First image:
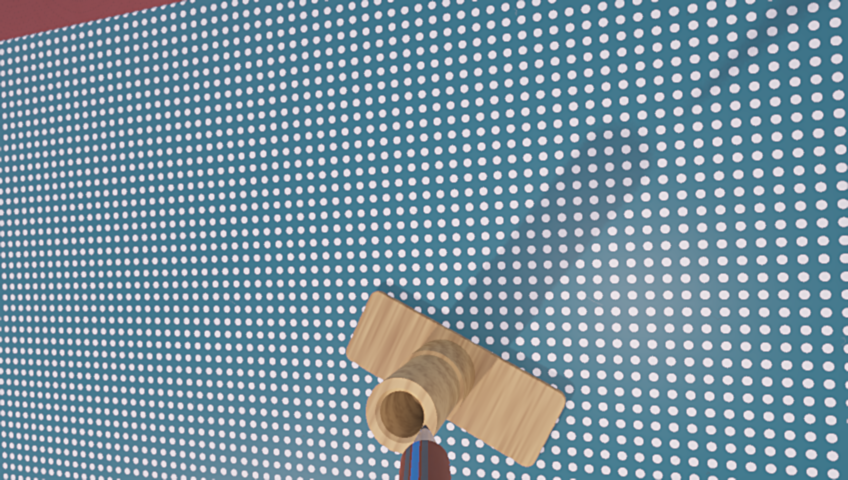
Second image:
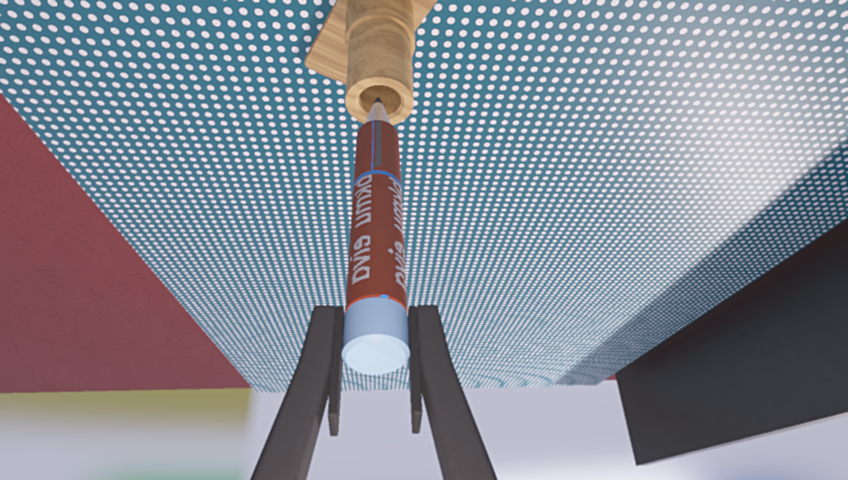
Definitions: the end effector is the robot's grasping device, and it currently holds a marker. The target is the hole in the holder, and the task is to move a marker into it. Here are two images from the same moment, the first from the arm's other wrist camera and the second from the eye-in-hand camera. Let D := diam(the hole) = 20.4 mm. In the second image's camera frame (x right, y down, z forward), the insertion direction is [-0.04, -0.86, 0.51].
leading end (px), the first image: (425, 426)
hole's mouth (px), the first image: (400, 415)
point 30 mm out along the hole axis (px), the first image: (372, 444)
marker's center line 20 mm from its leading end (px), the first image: (425, 448)
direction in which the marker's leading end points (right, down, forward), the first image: [0.00, 0.00, 1.00]
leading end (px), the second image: (378, 98)
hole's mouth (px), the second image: (379, 103)
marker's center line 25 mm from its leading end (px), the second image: (377, 128)
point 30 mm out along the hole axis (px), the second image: (379, 152)
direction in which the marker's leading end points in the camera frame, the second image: [-0.06, -0.67, 0.74]
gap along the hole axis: 12 mm
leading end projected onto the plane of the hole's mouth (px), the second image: (378, 79)
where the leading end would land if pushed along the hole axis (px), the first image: (433, 416)
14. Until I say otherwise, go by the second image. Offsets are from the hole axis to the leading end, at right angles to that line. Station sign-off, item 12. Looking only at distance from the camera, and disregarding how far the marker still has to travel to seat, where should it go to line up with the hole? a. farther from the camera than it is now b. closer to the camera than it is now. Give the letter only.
a
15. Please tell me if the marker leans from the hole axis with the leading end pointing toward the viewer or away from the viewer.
away
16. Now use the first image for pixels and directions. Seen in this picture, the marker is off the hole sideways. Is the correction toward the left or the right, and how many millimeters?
Toward the left, 15 mm
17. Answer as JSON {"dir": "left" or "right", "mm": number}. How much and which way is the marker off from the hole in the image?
{"dir": "right", "mm": 15}
